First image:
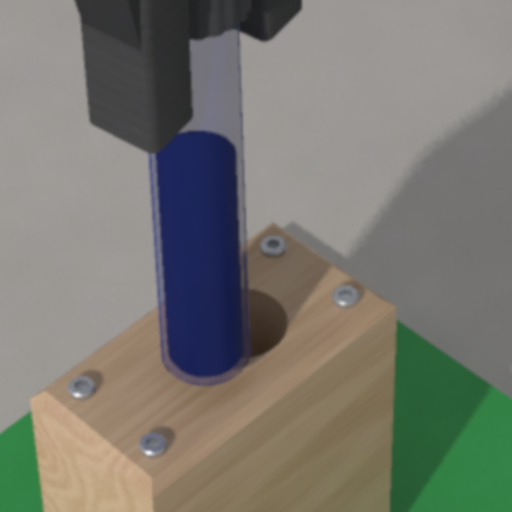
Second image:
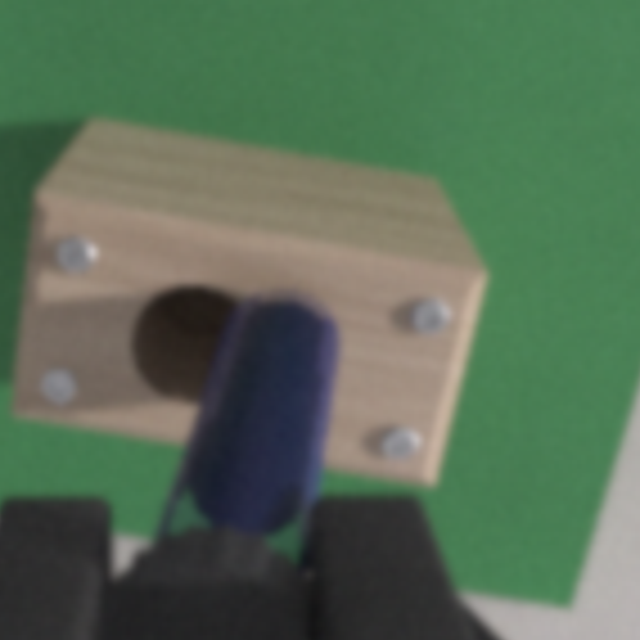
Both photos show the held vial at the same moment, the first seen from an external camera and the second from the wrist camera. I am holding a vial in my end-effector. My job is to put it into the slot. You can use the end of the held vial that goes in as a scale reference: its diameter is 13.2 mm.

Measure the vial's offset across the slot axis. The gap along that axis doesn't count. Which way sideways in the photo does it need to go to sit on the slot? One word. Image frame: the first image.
right
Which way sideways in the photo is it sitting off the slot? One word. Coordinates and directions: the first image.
left
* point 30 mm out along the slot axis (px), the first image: (235, 179)
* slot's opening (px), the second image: (193, 345)
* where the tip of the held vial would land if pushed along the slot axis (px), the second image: (282, 336)
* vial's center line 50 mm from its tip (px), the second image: (231, 549)
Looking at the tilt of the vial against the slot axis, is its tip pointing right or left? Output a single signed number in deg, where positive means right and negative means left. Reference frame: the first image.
0
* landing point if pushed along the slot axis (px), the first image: (206, 368)
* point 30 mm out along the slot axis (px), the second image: (178, 432)
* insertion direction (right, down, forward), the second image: [0.04, -0.45, 0.89]
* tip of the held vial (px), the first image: (206, 358)
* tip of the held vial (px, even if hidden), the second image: (282, 341)
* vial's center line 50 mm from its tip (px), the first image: (192, 78)
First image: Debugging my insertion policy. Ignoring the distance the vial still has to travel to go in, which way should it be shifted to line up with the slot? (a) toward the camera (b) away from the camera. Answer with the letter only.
b
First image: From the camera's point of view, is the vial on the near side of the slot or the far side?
The near side.
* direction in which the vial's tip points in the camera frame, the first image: [0.06, 0.83, 0.56]
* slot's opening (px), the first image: (240, 322)
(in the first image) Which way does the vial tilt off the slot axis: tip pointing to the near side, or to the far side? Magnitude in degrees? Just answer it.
near side, 7°
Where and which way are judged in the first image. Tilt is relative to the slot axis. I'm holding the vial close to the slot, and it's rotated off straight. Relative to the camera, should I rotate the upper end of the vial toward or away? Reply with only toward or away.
toward
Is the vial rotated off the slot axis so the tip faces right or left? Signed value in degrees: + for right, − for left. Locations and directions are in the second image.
5
